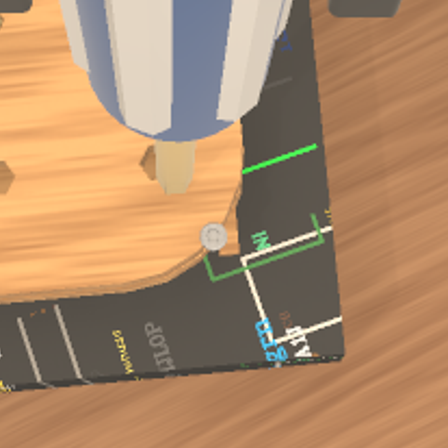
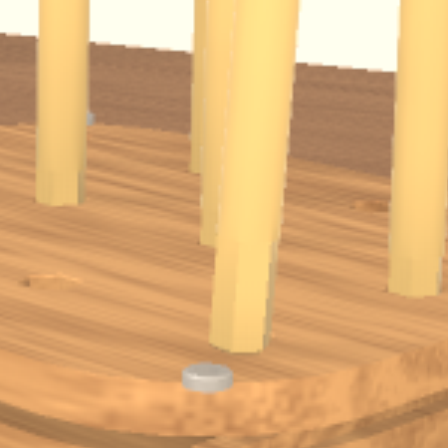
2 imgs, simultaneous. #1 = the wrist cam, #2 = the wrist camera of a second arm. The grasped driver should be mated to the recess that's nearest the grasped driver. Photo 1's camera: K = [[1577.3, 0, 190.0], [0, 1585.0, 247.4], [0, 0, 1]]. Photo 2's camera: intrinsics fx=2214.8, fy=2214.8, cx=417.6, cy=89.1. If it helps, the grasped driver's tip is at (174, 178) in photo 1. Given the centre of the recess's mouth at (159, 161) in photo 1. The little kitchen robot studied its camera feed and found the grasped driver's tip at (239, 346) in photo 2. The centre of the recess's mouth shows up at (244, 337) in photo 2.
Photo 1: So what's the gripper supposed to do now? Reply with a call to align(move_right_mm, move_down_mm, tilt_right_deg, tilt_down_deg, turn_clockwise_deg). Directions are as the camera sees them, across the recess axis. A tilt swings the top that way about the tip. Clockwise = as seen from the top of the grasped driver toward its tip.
align(-2.3, -2.7, -4, 0, -3)
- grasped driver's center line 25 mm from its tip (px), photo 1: (175, 144)
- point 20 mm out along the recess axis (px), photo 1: (148, 132)
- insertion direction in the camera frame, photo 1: [0.05, 0.14, 0.99]
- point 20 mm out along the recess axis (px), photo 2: (252, 110)
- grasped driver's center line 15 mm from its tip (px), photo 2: (253, 176)
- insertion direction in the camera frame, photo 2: [-0.05, 0.98, 0.17]
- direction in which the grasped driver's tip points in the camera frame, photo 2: [-0.09, 0.97, 0.22]
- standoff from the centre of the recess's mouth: 0.0003 m
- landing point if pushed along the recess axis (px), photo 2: (239, 348)
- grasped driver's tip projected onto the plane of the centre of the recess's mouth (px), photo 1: (174, 178)
